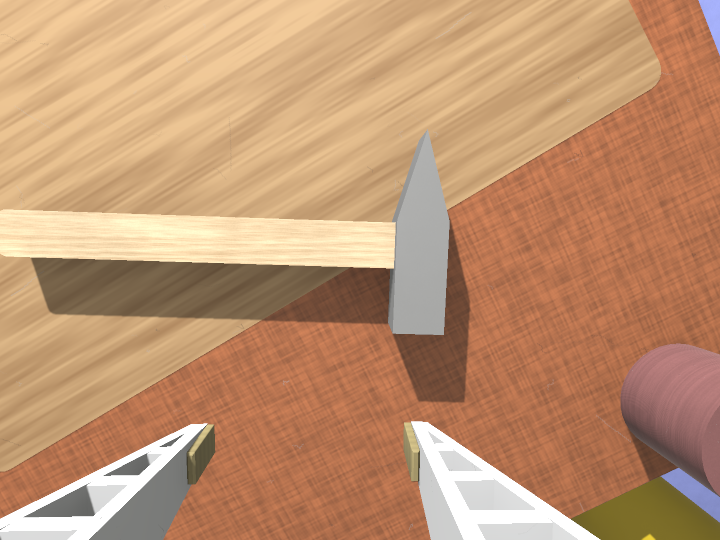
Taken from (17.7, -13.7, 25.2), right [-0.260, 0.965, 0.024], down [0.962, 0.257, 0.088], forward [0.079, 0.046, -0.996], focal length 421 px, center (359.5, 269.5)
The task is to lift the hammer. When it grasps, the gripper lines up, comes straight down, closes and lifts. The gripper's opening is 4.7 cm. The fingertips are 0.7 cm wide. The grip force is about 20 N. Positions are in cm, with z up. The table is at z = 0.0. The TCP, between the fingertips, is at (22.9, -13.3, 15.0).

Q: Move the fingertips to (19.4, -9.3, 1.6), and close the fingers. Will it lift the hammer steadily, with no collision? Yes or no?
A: Yes

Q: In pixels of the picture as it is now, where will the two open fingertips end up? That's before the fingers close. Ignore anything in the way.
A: (374, 282) and (457, 282)

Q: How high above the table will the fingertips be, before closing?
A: 1.6 cm

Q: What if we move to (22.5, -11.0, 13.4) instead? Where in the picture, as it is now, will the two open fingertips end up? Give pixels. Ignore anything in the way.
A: (317, 417) and (478, 415)

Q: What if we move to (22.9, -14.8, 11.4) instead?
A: (207, 374) and (348, 373)
